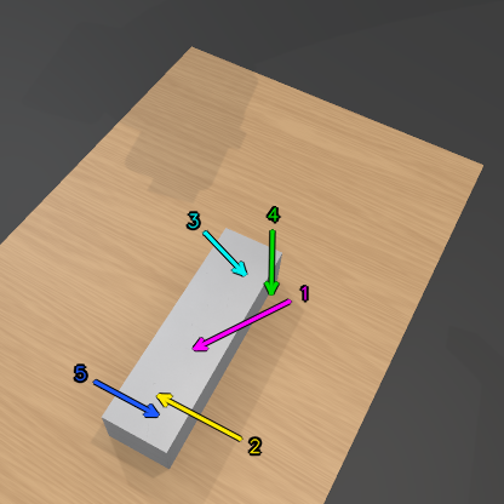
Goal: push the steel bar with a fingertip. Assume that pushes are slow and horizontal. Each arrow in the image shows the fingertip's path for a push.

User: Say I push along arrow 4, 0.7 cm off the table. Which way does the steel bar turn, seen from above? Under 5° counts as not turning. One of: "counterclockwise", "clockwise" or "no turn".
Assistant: clockwise

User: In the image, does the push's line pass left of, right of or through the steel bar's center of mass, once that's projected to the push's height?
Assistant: Right of it

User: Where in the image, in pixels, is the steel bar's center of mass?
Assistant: (199, 339)

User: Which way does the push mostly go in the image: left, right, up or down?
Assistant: down

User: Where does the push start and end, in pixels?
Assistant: From (272, 231) to (271, 293)
